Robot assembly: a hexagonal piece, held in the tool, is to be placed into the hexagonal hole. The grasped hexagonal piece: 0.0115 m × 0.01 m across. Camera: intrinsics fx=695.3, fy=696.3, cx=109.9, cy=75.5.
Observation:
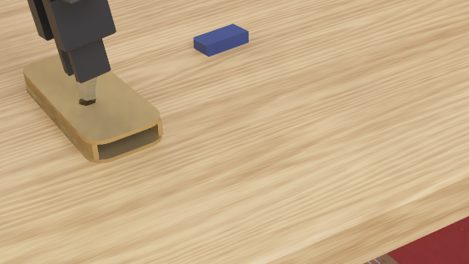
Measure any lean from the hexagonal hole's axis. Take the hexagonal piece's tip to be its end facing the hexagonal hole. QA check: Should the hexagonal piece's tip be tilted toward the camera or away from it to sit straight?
The tip should be tilted 7° toward the camera.
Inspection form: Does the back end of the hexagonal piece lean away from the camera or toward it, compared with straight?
The back end leans 7° toward the camera.
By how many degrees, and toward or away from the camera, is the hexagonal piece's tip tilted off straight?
7 degrees, away from the camera.
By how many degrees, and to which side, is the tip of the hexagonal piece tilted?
10° to the left
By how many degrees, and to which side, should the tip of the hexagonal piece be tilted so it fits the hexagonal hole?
10° to the right
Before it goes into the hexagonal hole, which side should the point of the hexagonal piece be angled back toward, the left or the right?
It should be angled back toward the right.
